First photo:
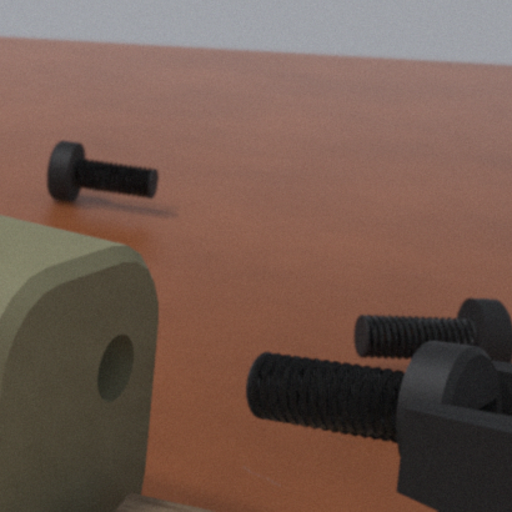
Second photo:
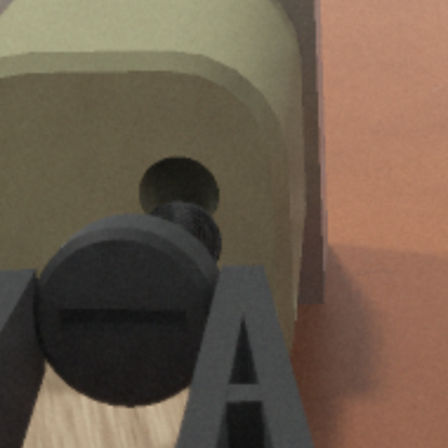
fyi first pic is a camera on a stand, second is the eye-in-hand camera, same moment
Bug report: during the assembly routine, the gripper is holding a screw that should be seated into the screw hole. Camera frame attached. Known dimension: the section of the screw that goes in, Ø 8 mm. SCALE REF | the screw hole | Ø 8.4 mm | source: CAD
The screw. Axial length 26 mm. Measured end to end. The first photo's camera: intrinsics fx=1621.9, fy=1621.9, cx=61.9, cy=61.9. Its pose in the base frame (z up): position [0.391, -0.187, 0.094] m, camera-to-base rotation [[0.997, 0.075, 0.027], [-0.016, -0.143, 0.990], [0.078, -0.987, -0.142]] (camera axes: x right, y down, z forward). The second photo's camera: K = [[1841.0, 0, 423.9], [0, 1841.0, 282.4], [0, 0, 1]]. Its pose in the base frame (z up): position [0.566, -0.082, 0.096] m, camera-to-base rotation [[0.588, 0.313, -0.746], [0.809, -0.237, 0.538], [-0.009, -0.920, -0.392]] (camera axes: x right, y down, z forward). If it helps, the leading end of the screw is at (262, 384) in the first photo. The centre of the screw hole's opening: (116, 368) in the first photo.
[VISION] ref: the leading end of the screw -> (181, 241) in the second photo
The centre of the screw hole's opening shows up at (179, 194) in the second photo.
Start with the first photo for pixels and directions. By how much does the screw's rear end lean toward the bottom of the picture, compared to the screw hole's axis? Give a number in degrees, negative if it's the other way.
-6

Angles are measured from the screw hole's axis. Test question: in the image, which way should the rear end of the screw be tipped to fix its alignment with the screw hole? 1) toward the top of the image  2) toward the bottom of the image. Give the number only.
2

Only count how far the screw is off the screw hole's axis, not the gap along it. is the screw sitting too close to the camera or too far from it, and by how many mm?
too far from the camera, 1.2 mm

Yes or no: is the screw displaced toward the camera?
No
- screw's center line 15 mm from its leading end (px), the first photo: (379, 403)
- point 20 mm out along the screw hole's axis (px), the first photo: (263, 410)
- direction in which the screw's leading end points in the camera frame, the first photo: [-0.79, -0.02, 0.62]
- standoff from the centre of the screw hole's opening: 18.5 mm
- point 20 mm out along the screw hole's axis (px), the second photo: (158, 268)
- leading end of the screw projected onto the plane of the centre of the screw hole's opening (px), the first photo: (126, 347)

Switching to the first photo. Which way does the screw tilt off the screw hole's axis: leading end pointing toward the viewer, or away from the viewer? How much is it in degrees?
away, 7°

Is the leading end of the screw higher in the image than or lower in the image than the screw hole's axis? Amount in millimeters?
higher, 2.8 mm
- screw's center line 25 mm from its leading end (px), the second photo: (126, 316)
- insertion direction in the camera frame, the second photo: [-0.03, -0.39, 0.92]
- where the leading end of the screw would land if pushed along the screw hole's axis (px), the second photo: (198, 174)

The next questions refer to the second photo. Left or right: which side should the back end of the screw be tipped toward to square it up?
Right

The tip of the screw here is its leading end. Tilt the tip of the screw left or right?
Left
